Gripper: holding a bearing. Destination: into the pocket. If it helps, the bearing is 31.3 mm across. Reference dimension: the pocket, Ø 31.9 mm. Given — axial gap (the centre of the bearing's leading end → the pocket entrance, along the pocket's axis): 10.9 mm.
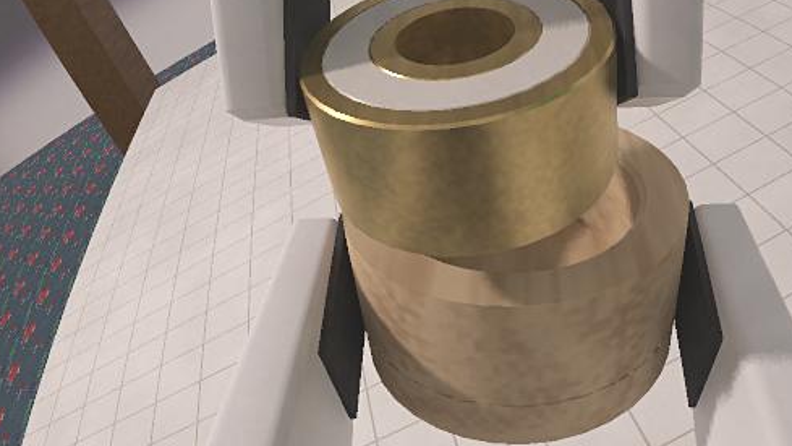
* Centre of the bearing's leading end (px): (473, 154)
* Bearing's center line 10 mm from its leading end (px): (460, 76)
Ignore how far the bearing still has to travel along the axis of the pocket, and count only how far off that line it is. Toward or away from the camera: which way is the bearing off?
Toward the camera
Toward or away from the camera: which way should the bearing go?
Away from the camera
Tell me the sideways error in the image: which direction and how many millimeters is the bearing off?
Left, 4.7 mm
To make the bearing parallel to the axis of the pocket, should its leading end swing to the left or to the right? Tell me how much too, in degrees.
Left, 4 degrees
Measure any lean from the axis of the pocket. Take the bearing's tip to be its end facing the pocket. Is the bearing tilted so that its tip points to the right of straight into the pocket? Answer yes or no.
yes
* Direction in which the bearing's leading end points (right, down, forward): [0.10, 0.74, 0.67]
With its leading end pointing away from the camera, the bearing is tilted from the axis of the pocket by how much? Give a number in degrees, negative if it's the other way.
+7
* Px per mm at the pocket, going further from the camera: 4.3
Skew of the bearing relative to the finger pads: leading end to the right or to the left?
Right
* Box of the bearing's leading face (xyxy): [333, 78, 617, 256]
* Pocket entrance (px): (515, 189)
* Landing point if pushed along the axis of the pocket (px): (479, 234)
